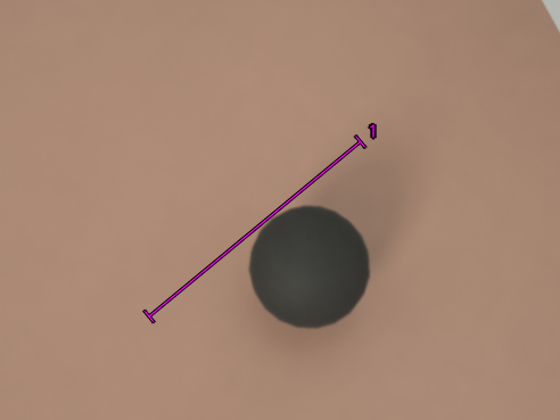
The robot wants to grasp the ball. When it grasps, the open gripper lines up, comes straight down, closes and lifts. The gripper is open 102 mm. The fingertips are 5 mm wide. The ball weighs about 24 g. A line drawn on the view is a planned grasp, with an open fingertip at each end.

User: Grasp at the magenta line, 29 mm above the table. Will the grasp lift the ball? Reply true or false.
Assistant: false
